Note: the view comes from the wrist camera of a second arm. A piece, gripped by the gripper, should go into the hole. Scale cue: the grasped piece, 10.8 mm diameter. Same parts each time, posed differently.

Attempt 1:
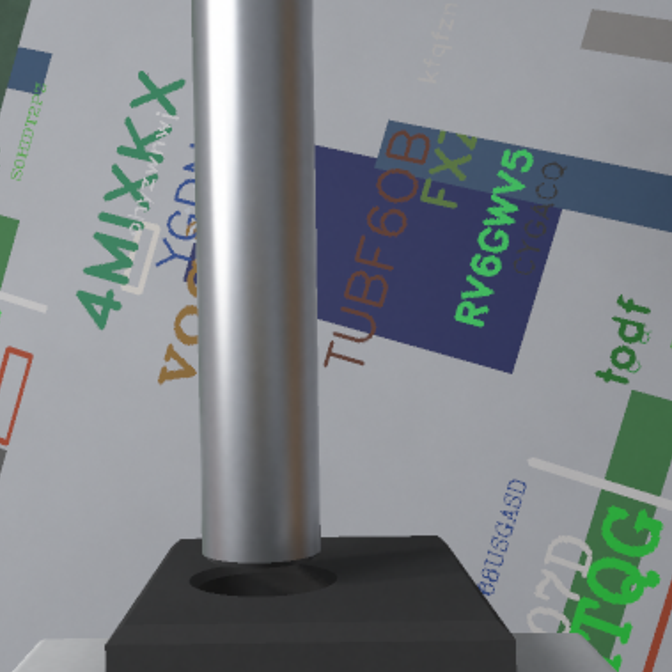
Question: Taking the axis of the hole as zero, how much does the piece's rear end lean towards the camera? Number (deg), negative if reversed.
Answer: 0
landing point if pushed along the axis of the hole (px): [261, 578]
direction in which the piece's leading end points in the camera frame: [0.02, 1.00, 0.04]

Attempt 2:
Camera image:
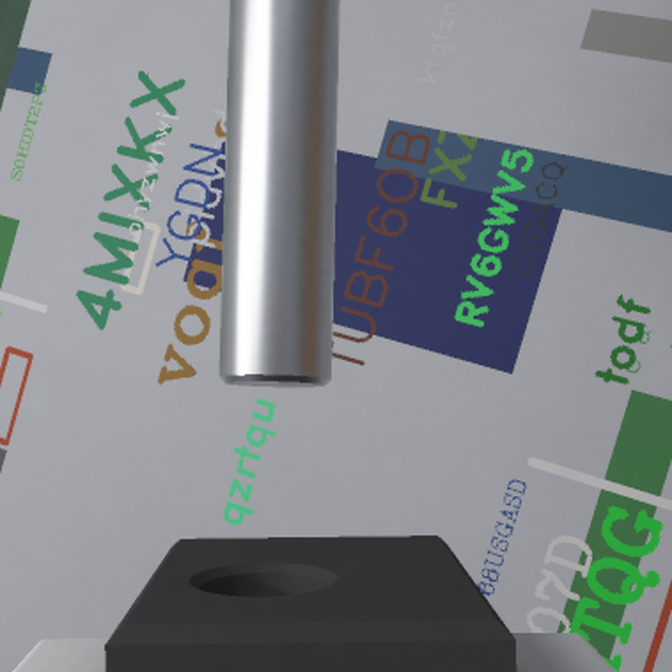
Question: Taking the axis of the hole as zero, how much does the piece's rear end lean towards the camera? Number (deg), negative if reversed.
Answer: -5
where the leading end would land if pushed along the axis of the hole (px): [277, 565]
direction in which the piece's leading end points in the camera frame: [-0.02, 1.00, -0.05]

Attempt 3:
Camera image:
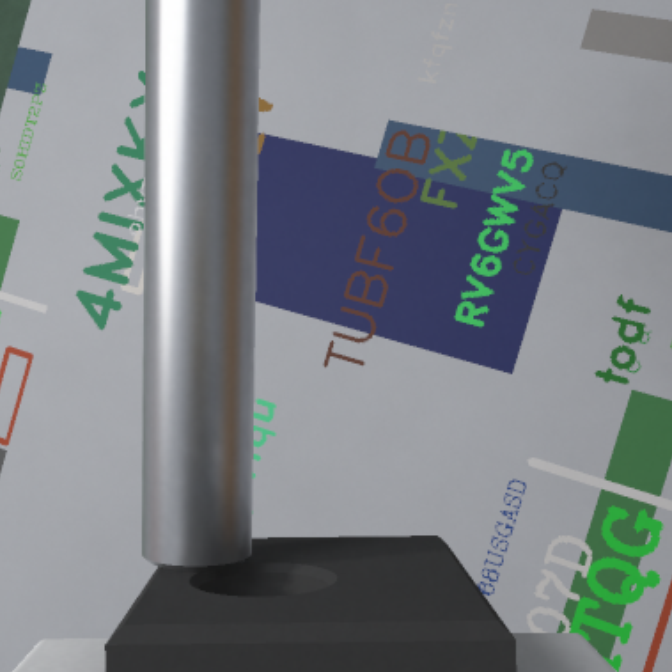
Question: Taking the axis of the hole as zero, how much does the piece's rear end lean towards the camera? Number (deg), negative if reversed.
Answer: 2
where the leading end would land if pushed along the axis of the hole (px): [196, 562]
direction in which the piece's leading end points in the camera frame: [-0.02, 1.00, 0.08]

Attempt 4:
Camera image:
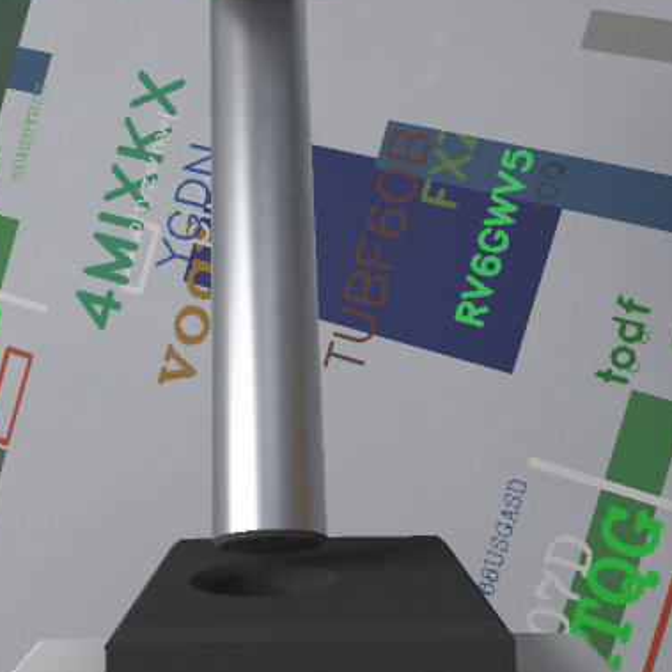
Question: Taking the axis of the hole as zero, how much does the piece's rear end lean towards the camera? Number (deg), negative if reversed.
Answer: -21
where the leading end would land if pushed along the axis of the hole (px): [270, 572]
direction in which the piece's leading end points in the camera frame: [0.03, 0.95, -0.32]

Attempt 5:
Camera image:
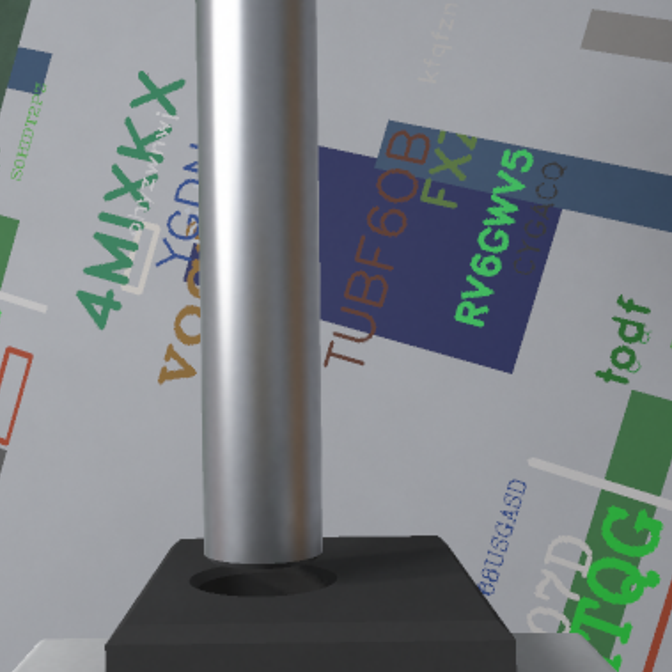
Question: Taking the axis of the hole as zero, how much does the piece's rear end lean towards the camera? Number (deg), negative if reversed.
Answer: 0
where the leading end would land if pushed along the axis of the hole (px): [263, 579]
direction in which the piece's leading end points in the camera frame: [0.01, 1.00, 0.04]

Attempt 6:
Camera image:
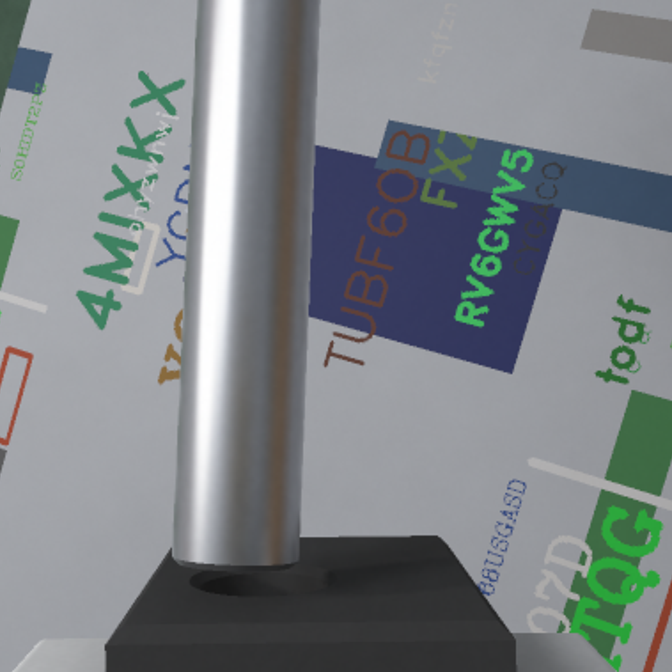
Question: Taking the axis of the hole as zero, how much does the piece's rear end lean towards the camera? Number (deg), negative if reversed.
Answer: -5
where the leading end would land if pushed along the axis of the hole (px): [235, 595]
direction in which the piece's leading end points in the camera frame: [-0.04, 1.00, -0.06]

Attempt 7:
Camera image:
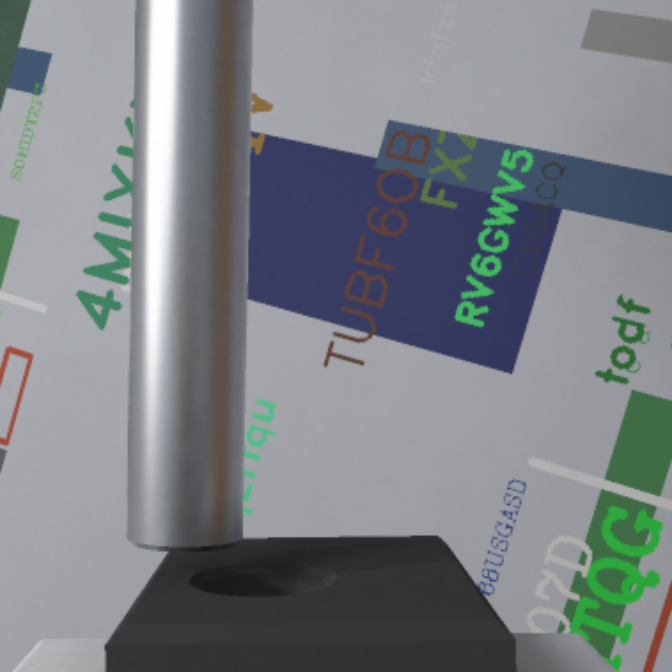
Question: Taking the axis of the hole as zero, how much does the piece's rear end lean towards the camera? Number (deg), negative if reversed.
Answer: -1
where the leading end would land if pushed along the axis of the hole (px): [185, 574]
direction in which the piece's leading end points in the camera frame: [-0.02, 1.00, 0.02]

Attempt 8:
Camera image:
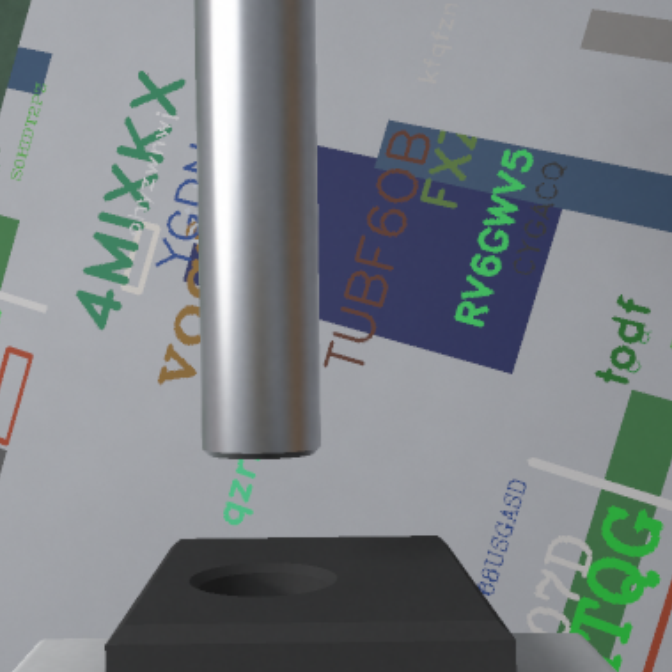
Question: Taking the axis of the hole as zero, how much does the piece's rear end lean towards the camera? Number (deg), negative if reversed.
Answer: 0
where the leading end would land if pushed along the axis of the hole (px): [263, 578]
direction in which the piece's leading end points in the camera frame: [0.01, 1.00, 0.04]
